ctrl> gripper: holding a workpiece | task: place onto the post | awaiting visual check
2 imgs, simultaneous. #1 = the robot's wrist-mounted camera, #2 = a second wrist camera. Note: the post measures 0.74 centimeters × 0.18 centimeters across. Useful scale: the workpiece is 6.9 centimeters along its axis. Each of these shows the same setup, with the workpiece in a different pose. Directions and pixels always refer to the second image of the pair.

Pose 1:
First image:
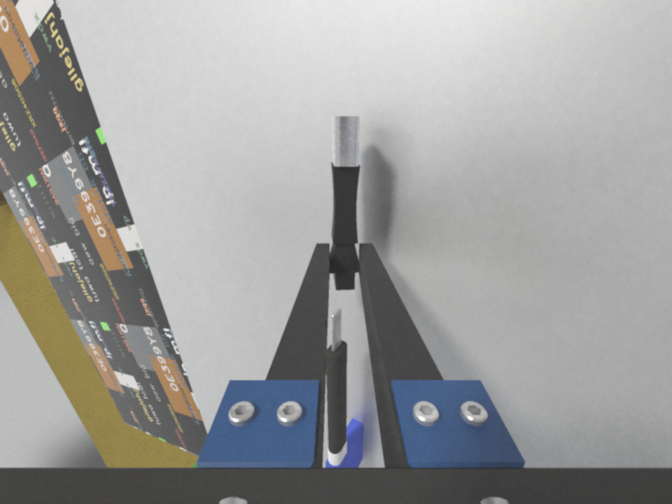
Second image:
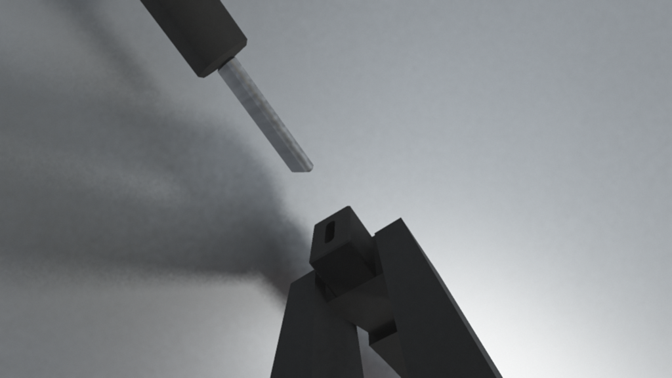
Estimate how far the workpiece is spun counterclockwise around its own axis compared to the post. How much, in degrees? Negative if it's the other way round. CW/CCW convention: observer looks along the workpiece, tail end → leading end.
34
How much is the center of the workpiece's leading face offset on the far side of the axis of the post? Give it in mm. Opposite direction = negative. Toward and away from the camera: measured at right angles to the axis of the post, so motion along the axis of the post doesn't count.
4
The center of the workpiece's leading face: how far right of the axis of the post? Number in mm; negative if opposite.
-3
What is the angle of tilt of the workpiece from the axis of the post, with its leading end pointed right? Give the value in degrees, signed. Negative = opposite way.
0
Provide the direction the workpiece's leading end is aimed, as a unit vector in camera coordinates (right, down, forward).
[-0.55, -0.77, -0.31]

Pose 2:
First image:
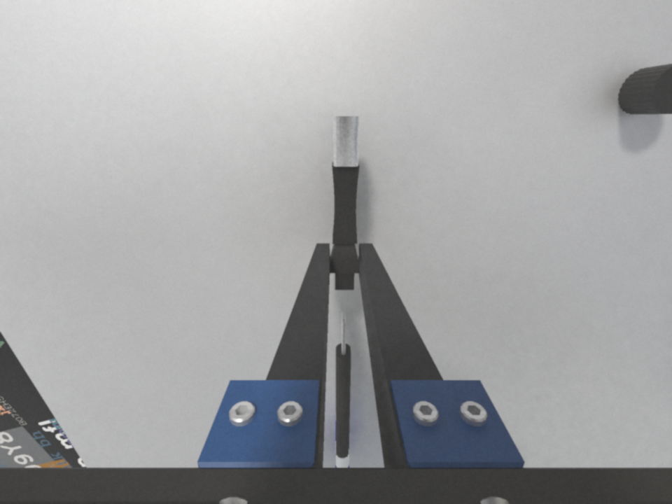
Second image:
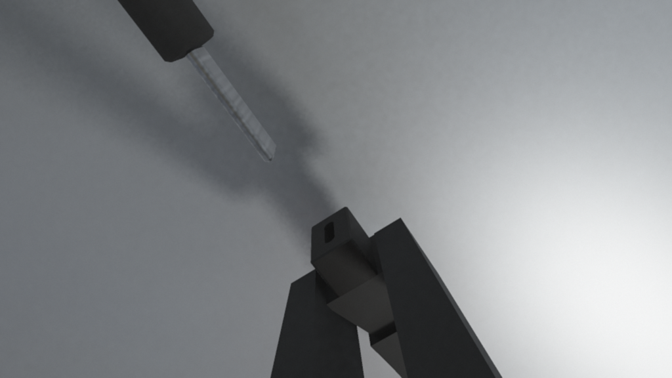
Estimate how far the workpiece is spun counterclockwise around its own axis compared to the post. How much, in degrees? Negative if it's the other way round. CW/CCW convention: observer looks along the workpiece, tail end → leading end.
0
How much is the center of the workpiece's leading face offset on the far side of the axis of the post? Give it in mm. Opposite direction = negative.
0
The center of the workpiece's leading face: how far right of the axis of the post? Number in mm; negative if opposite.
0
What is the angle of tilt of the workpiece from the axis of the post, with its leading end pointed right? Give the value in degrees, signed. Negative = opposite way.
0
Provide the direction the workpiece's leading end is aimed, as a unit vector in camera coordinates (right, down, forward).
[-0.55, -0.77, -0.31]

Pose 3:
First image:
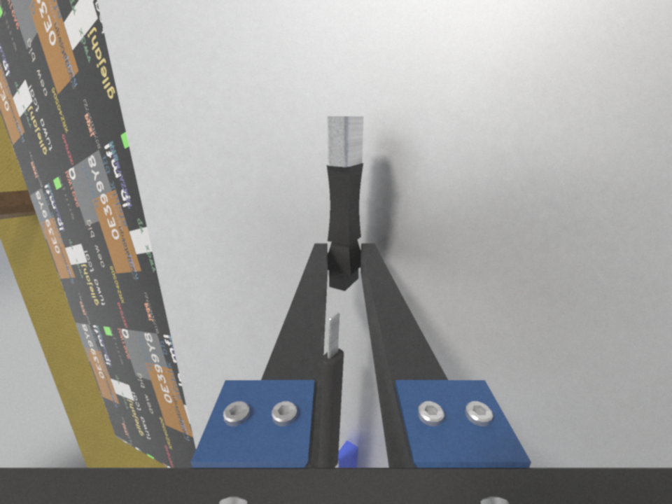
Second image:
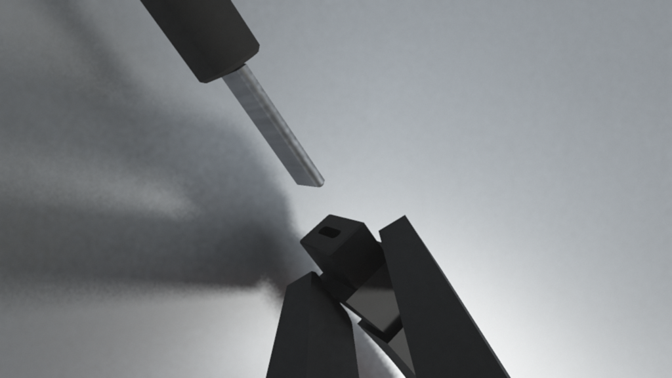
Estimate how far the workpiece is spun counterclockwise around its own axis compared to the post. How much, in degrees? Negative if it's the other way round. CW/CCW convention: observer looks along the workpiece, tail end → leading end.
5
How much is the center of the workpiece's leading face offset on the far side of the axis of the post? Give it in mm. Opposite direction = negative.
8
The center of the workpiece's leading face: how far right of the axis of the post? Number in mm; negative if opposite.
-2
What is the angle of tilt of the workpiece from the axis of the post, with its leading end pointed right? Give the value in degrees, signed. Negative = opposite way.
-1
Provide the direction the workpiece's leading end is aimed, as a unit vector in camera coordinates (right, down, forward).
[-0.55, -0.77, -0.31]

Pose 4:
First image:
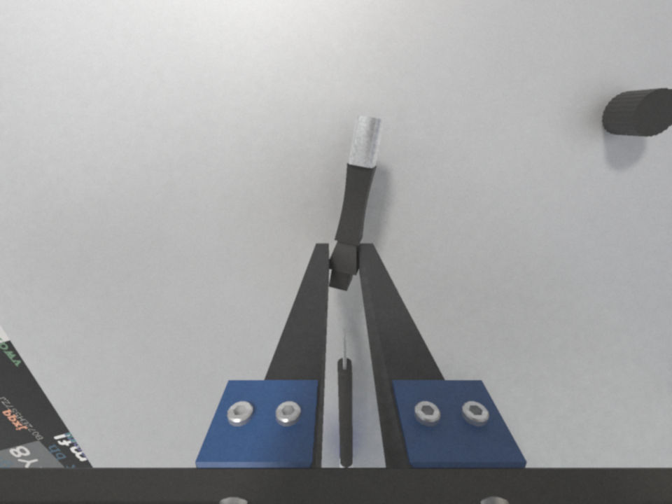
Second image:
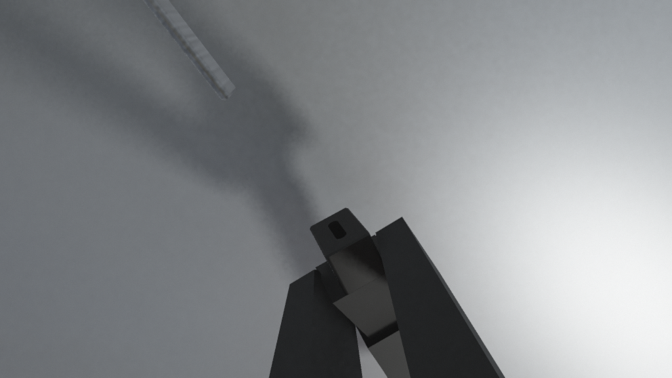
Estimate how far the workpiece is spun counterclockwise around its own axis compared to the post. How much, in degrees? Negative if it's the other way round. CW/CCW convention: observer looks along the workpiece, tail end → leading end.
-13
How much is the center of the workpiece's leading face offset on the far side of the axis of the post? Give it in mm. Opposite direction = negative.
-3
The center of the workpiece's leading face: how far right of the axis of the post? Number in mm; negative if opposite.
0
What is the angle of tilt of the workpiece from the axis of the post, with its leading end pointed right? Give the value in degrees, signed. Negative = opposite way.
10
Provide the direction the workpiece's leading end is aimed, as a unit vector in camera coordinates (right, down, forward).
[-0.41, -0.84, -0.36]

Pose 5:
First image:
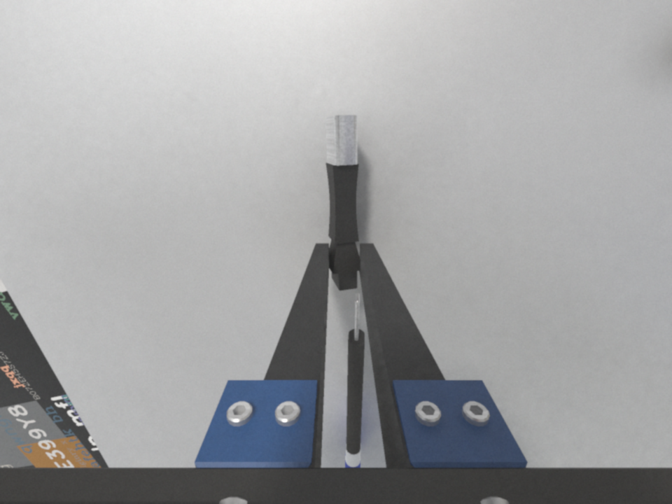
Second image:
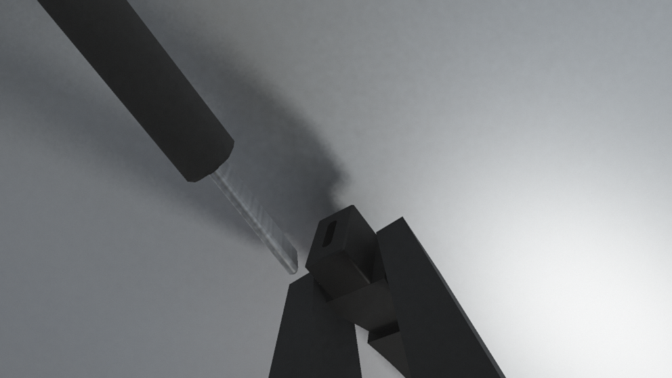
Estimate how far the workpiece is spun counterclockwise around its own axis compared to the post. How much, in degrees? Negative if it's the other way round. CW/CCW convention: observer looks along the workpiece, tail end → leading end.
19
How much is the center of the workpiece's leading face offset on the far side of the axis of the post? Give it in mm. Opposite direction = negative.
6
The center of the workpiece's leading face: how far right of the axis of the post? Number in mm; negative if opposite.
8
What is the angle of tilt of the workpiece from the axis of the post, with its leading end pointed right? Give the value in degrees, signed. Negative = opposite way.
-2
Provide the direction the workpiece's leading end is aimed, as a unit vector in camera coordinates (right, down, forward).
[-0.57, -0.75, -0.34]
